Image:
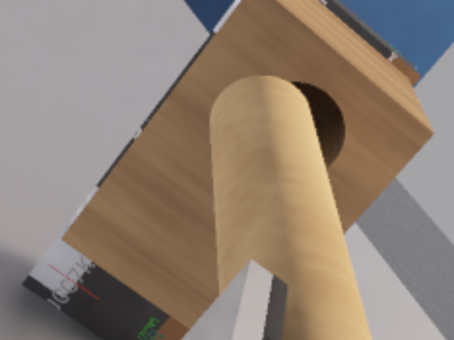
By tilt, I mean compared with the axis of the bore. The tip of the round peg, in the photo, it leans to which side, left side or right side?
left
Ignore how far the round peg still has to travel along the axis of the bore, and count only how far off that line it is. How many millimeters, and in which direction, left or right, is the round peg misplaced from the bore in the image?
6.2 mm, left
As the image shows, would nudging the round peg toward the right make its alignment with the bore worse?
No
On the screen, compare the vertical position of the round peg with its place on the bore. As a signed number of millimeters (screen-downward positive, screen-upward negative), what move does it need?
+4.3 mm
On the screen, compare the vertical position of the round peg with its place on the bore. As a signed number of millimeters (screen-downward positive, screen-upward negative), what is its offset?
-4.3 mm
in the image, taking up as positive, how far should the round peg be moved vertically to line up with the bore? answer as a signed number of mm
-4.3 mm
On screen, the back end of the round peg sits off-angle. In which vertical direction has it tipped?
Down
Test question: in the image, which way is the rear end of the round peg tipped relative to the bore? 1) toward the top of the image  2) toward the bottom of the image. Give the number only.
2
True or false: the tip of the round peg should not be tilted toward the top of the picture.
True
